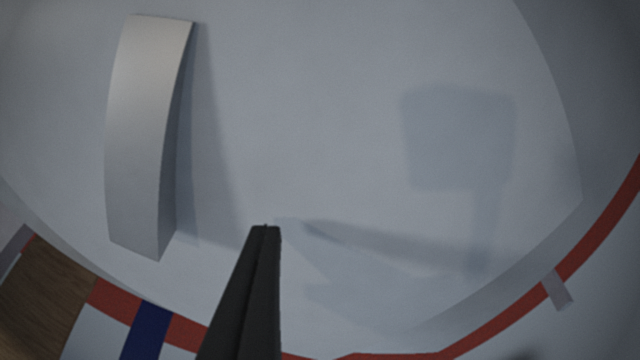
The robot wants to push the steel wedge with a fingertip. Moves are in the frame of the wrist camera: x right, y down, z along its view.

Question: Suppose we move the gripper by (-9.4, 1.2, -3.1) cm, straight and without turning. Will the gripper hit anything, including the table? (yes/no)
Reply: no

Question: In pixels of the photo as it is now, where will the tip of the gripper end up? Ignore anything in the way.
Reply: (84, 251)

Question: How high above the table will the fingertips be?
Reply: 4.5 cm

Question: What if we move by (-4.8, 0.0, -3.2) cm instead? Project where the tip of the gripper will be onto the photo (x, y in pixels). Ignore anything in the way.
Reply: (140, 239)

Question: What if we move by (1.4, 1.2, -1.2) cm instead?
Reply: (294, 266)

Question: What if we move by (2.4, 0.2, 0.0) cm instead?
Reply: (318, 236)
